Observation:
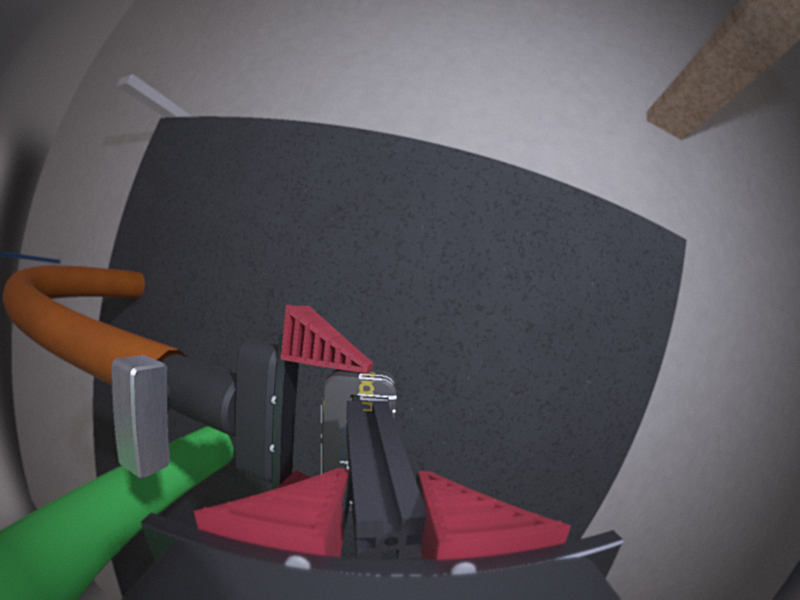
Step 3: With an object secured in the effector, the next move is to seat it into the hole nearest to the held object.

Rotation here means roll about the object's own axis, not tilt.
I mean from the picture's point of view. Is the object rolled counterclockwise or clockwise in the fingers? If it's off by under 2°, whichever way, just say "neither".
neither
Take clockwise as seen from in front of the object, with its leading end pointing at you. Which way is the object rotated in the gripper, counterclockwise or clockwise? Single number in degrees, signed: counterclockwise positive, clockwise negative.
0.6
